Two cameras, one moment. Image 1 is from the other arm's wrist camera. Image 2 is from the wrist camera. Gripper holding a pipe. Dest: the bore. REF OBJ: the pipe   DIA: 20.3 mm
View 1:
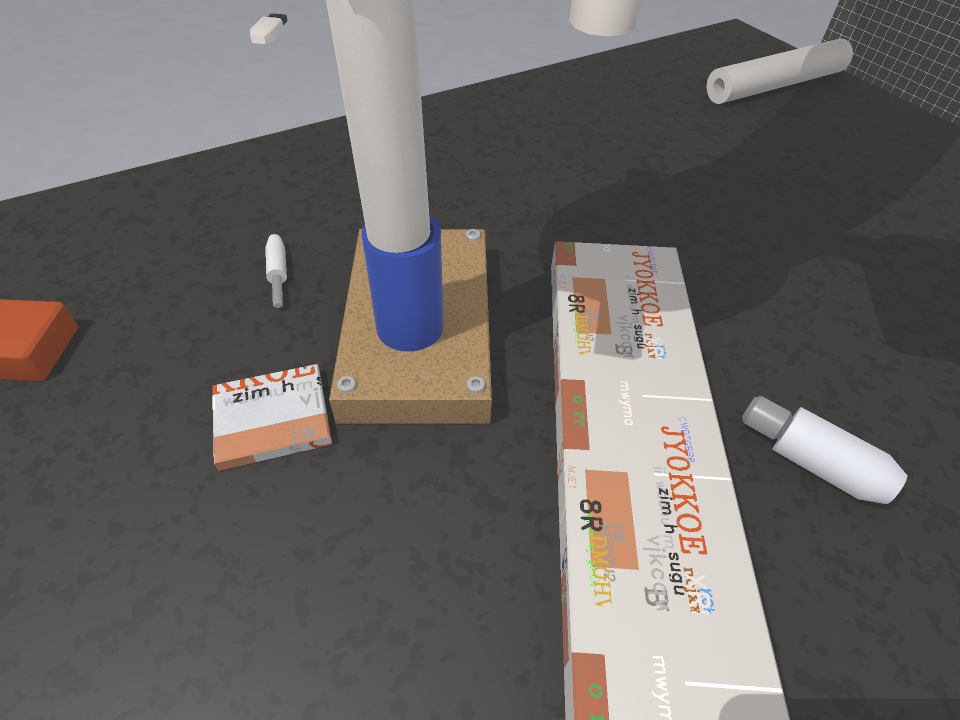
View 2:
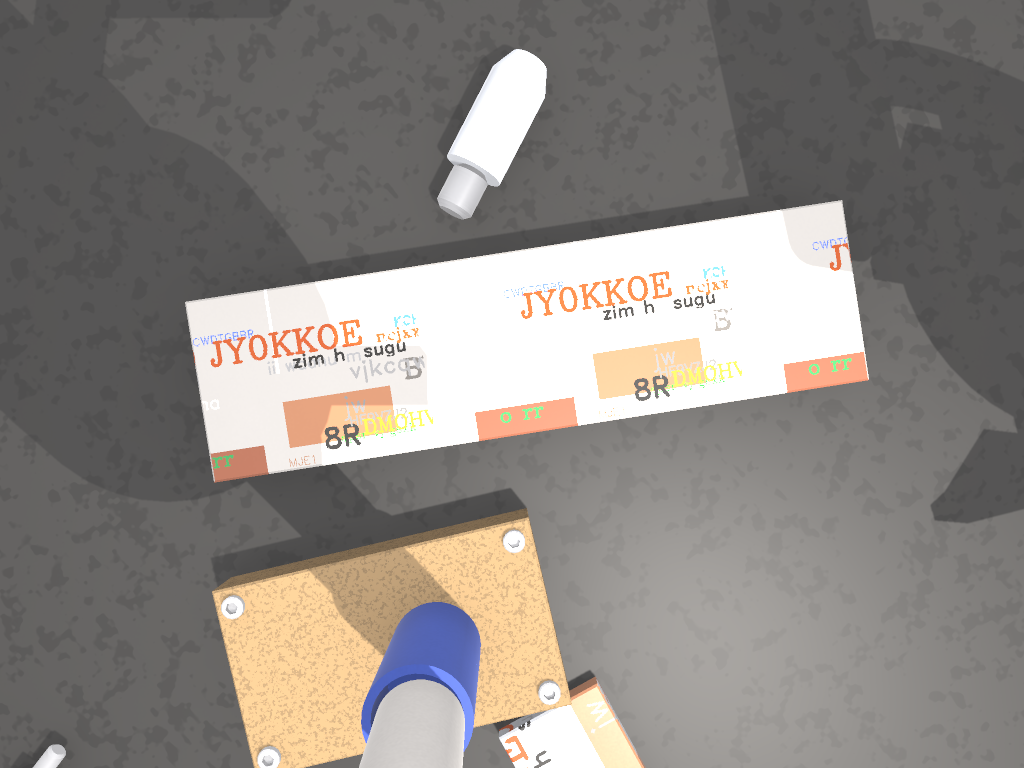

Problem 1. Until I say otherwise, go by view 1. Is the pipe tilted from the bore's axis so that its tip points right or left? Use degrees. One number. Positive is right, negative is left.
1
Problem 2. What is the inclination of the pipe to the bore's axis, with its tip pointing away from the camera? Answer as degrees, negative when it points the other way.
1
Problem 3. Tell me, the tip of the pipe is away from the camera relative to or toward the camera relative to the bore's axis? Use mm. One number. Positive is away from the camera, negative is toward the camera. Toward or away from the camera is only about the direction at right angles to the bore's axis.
-0.4
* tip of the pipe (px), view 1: (398, 231)
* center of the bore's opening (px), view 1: (401, 231)
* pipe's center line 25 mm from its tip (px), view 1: (390, 162)
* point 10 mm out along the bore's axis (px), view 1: (399, 205)
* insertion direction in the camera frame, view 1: [-0.02, 0.64, 0.77]
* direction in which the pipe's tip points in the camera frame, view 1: [0.00, 0.62, 0.78]
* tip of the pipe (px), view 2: (420, 724)
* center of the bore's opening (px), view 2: (417, 720)
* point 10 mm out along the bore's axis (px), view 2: (411, 743)
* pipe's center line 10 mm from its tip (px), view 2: (415, 747)
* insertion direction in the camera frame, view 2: [-0.01, -0.01, 1.00]
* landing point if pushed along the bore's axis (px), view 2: (420, 723)
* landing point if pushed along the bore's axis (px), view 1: (398, 232)
